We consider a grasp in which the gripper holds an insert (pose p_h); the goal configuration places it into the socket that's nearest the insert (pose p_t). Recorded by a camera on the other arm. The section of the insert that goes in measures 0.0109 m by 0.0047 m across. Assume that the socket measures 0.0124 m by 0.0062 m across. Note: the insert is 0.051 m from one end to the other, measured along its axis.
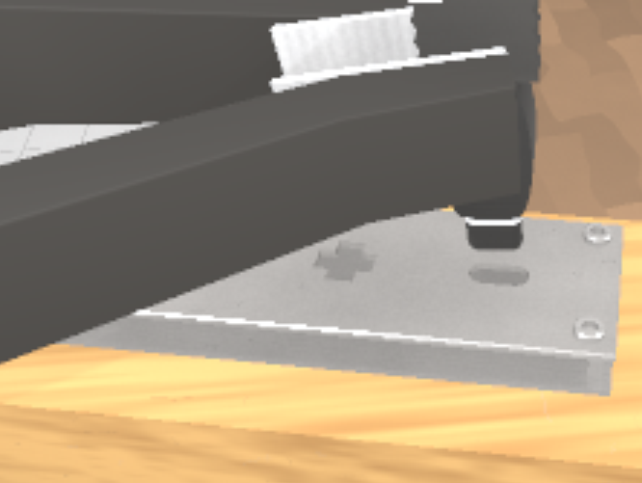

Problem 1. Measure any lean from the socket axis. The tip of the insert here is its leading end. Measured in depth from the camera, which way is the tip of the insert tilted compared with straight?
Away from the camera
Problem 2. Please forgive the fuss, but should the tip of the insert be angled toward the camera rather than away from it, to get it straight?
Yes
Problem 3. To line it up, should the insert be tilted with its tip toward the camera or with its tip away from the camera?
Tilt it 5° with its tip toward the camera.
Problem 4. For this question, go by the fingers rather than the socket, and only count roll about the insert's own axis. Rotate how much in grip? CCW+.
+14°
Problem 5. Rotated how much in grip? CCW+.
-14°
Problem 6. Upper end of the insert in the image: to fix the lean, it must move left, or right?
right
